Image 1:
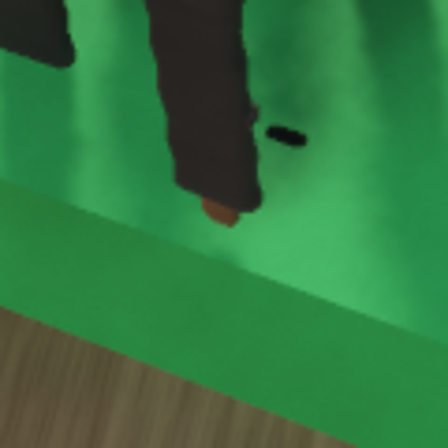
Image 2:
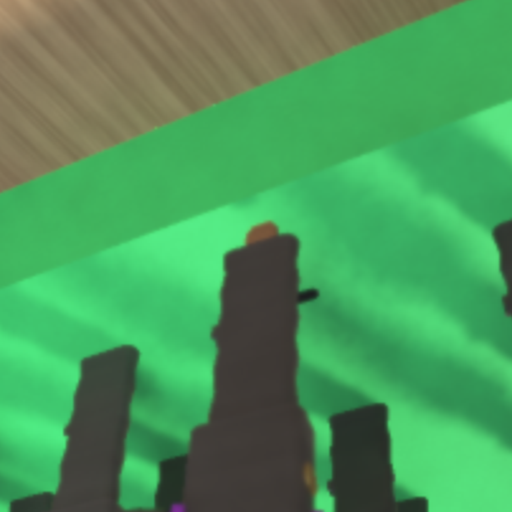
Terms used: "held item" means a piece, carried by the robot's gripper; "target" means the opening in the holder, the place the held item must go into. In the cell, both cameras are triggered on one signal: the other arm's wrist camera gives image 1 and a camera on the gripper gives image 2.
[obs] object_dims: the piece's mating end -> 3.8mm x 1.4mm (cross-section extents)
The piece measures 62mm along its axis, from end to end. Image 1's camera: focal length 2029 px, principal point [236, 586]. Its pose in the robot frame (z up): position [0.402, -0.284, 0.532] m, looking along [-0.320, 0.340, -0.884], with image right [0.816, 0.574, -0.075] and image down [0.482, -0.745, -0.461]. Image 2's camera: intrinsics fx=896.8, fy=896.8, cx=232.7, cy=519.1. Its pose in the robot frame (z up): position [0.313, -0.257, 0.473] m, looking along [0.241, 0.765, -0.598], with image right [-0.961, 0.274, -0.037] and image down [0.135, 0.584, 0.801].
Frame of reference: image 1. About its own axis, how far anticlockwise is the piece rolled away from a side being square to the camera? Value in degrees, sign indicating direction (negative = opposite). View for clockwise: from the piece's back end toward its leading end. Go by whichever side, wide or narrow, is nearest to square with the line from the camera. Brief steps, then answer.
Across its leading end, its midline runs from [210, 214] to [235, 224]
Square to the camera, that would run from [208, 221] to [237, 217]
So it's rolled about 36° clockwise
=> -36
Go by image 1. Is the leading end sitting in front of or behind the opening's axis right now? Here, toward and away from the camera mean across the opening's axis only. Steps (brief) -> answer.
Image 1: leading end at [222, 219], opening at [286, 136]
Image 2: leading end at [262, 226], opening at [302, 297]
Let g be the gap along the axis, d the offset away from image 1's camera, and s the offset to the right in image 1
s ≈ -6.5 mm
In image 1 it looks -6.7 mm out along the axis: 0.64 g + 0.77 d + 0.02 s = -6.7
In image 2 it looks -4.2 mm across the axis (right is positive): 0.78 d - 0.63 s = -4.2
Solving: g = 2.5 mm, d = -10.6 mm
=> in front
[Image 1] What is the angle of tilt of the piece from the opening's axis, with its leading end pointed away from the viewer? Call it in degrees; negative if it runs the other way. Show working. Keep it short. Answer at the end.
If it were straight, the piece would be seen about 38° from end-on
It's seen about 37° from end-on
Its back end leans 38 - 37 = 1° toward the viewer, so its leading end points away from the viewer
=> 1
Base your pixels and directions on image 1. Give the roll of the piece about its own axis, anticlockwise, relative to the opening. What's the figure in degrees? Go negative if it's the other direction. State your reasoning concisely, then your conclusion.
Across its leading end, its midline runs from [210, 214] to [235, 224]
Matched to the opening, that would run from [209, 215] to [235, 224]
So it's rolled about 2° clockwise
=> -2
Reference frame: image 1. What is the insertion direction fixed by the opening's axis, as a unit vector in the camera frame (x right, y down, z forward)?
[0.07, 0.46, 0.88]
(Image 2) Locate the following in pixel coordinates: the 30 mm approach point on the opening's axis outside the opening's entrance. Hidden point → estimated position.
[305, 493]
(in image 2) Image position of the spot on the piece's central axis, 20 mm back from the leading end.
[256, 352]
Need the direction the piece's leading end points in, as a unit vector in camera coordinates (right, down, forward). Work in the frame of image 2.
[0.05, -0.79, 0.61]
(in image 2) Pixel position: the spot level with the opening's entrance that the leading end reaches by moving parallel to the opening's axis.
[262, 213]
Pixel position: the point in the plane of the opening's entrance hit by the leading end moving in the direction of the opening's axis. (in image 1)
[225, 236]
